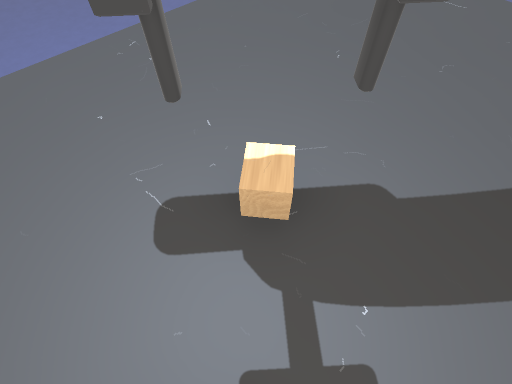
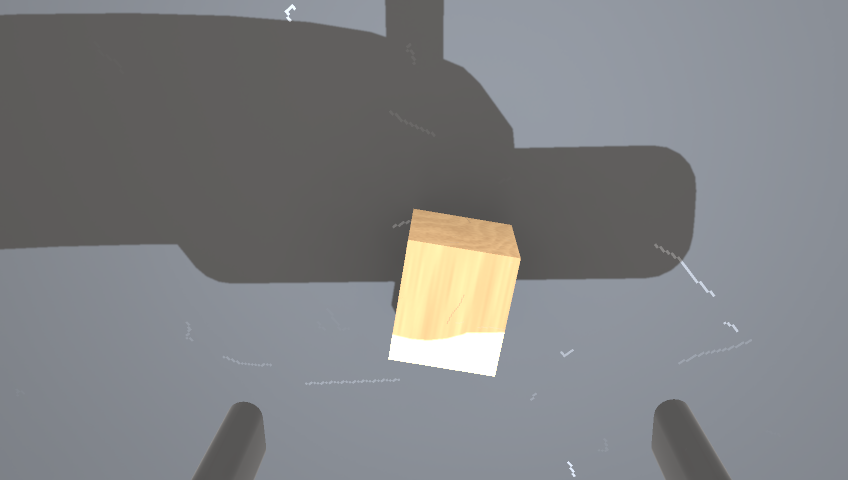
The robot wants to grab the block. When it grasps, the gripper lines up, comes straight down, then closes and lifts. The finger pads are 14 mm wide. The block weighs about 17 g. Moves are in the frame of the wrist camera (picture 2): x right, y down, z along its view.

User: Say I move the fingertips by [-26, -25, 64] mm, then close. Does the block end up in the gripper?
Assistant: No.

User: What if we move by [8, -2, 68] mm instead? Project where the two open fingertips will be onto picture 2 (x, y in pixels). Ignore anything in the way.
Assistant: [342, 360] and [603, 358]

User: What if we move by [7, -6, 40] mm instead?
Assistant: [329, 365] and [629, 363]

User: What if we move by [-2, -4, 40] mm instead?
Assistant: [293, 372] and [594, 369]

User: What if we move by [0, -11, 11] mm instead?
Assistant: [277, 362] and [634, 359]
